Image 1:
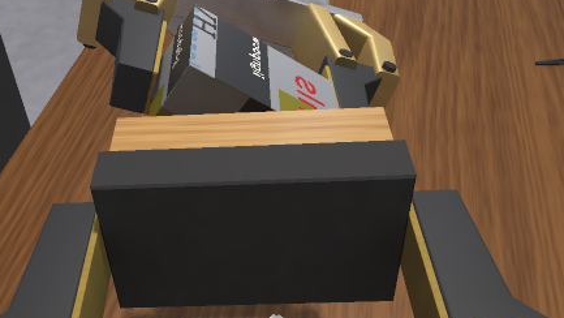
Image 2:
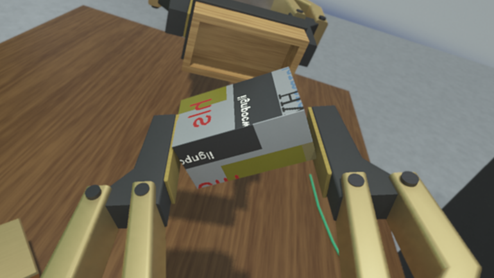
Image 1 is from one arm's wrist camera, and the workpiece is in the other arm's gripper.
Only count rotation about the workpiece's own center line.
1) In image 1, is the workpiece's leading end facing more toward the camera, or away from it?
toward
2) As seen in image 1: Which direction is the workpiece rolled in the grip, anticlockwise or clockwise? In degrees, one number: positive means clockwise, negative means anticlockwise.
15
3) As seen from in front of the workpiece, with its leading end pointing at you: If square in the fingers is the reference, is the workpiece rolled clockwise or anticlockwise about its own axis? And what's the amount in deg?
15° clockwise
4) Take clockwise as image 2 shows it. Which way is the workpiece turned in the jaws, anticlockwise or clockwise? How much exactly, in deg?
15° anticlockwise
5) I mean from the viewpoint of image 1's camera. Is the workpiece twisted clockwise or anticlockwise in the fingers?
clockwise
